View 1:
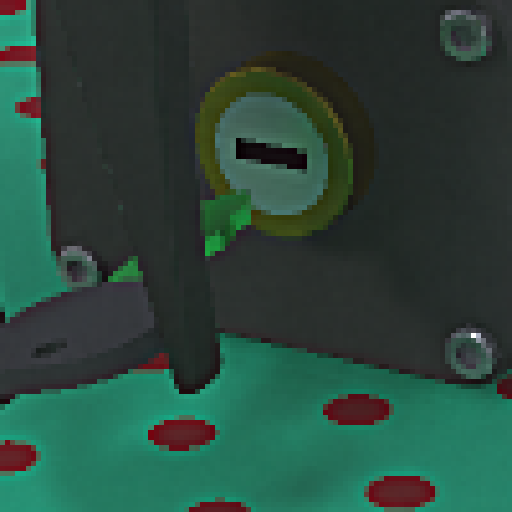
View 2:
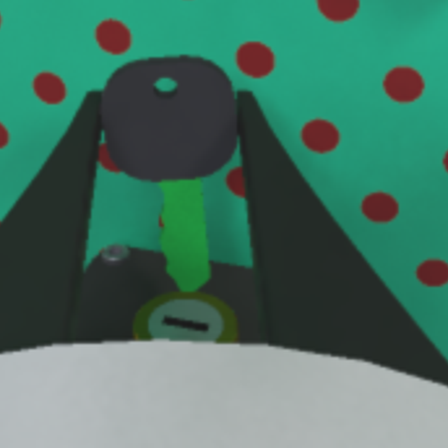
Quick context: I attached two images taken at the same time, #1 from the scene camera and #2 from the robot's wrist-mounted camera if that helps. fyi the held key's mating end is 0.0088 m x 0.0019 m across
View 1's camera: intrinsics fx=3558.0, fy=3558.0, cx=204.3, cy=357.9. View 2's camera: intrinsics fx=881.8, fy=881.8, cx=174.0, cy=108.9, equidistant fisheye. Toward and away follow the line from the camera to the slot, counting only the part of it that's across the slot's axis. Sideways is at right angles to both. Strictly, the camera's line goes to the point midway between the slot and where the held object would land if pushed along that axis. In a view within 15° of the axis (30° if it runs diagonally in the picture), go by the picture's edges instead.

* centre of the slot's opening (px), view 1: (271, 154)
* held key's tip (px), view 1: (241, 199)
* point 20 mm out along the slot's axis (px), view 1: (179, 219)
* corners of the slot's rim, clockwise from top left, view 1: (235, 138), (306, 151), (307, 171), (236, 157)
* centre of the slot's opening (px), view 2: (185, 324)
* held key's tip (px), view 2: (188, 288)
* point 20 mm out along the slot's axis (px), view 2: (185, 245)
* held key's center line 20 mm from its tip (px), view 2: (179, 204)
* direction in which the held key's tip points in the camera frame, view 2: [0.09, 0.87, 0.48]
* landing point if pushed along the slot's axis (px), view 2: (188, 315)
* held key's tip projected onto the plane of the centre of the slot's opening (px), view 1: (273, 176)
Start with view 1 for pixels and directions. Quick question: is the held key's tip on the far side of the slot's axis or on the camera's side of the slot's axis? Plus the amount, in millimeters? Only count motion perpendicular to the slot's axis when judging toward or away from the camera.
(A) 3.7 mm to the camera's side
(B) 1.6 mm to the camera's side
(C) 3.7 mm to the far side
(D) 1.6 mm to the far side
D
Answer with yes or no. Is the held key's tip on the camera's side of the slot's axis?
no
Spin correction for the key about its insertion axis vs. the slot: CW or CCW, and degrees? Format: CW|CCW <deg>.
CW 16
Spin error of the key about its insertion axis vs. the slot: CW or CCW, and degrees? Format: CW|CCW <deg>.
CCW 16
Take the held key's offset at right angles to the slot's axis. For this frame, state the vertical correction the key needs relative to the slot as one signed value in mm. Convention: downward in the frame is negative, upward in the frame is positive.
+2.1 mm
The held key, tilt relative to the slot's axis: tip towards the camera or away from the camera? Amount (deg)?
away, 4°
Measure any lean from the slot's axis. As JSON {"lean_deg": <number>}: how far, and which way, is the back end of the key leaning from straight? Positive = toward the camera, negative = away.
{"lean_deg": 4}
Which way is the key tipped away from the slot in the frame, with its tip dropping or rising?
rising
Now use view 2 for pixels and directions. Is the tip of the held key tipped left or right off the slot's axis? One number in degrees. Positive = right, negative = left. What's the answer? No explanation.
5
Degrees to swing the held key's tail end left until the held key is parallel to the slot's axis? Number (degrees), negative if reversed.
-5
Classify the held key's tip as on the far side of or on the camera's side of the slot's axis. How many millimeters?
far side, 2.6 mm
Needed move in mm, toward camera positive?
2.6 mm
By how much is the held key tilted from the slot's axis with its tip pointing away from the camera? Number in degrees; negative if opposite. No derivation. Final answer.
-1
